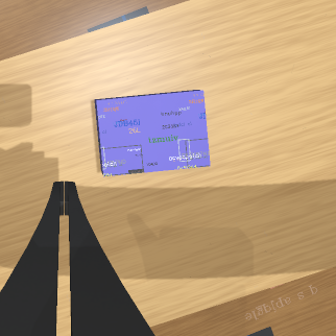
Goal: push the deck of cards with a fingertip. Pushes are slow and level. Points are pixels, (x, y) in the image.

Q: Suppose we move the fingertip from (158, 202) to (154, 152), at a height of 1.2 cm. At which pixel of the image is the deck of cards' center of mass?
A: (150, 131)

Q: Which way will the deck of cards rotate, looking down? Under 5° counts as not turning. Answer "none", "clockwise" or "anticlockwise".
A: none
